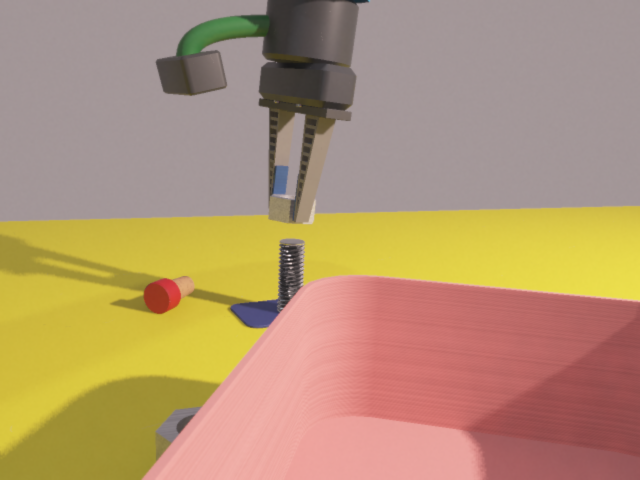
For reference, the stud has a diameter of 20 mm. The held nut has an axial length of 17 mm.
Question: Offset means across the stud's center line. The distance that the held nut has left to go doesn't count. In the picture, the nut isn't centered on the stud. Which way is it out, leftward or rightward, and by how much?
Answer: Leftward, 1 mm
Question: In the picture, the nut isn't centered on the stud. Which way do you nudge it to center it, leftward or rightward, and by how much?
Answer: Rightward, 1 mm
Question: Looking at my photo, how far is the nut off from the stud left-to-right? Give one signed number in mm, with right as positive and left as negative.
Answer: -1 mm
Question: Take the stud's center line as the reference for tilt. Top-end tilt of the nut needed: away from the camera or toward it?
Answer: The top end needs tilting 2° toward the camera.
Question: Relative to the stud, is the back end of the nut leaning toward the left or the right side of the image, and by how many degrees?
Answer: Toward the right side, 4 degrees
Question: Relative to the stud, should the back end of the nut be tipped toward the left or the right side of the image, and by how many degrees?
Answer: Toward the left side, 4 degrees
